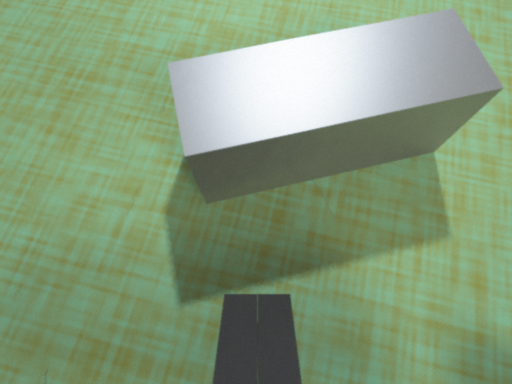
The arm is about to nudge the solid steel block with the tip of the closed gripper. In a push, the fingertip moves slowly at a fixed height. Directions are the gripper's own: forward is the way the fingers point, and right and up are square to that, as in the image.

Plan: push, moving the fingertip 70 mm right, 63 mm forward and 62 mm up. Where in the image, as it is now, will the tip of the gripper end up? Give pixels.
(397, 115)

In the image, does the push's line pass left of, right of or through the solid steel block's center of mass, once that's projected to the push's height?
Right of it

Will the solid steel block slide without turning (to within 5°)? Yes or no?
No
